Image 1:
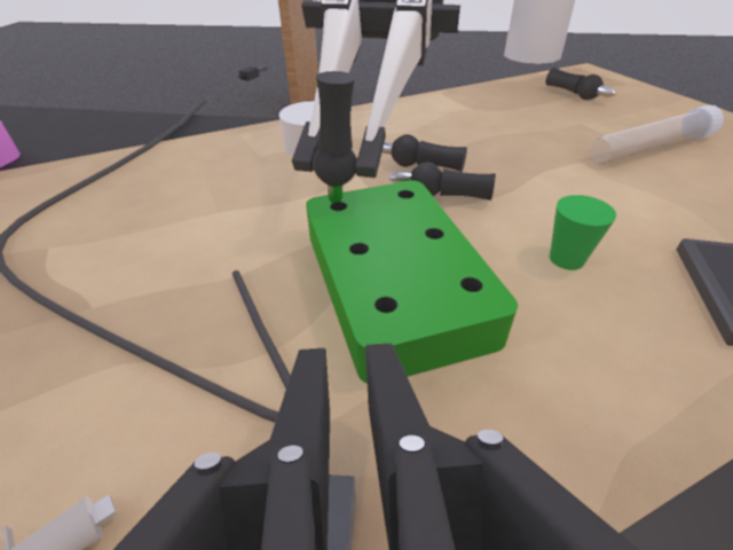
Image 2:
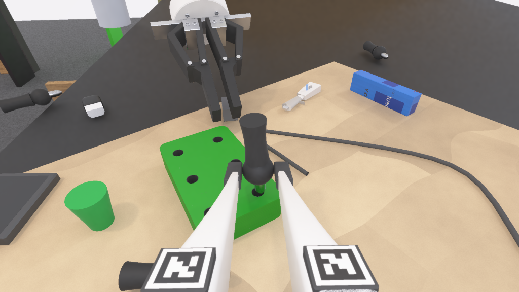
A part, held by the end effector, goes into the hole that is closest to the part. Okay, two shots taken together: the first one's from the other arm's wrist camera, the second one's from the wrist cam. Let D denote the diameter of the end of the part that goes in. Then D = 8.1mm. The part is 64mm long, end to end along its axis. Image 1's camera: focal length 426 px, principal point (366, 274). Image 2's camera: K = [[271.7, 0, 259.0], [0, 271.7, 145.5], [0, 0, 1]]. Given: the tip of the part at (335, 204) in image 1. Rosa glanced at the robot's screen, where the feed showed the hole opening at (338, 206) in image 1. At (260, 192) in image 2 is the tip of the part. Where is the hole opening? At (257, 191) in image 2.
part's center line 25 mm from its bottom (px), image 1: (335, 161)
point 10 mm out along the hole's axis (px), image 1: (337, 189)
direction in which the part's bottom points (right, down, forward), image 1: [-0.05, 0.74, 0.67]
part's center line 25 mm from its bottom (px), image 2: (258, 167)
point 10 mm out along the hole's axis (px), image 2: (257, 182)
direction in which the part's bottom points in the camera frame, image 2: [0.07, 0.78, 0.62]
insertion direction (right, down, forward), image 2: [0.01, 0.79, 0.62]
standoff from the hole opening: 0.3 mm
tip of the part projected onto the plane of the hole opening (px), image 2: (260, 192)
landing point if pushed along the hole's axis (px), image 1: (335, 205)
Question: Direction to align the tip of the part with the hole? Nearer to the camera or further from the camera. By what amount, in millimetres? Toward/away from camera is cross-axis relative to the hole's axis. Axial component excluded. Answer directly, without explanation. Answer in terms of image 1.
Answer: 1.4 mm nearer
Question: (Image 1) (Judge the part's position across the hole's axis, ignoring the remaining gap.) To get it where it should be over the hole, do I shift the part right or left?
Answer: right
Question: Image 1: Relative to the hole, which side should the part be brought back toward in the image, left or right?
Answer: Right
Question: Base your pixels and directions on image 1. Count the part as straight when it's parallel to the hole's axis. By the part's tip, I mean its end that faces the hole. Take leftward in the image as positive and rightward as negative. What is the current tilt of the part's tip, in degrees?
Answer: 4°
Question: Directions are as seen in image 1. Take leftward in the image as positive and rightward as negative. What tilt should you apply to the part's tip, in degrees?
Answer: -4°
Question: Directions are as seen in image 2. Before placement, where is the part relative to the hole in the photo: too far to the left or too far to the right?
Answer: It's too far to the right.
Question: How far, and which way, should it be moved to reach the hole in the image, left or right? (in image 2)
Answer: 2.0 mm left
